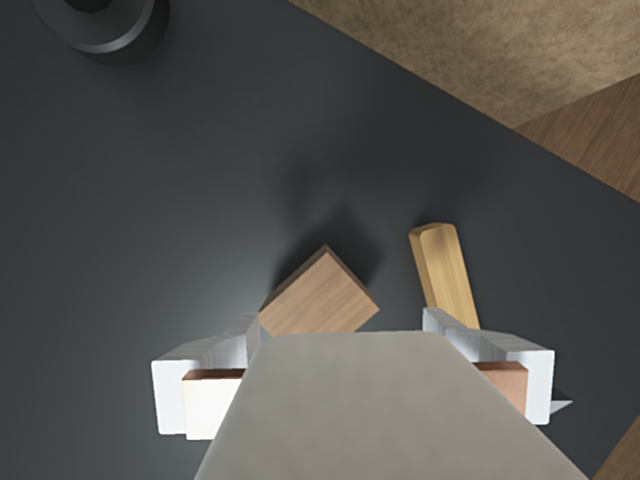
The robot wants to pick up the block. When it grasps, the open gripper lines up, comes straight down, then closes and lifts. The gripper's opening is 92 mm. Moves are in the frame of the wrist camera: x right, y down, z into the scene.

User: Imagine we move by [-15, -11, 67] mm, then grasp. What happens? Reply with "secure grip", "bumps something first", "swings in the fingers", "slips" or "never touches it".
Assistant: secure grip

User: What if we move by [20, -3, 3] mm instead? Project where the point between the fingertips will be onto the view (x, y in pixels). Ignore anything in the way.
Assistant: [374, 321]

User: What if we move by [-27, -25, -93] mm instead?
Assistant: [237, 379]
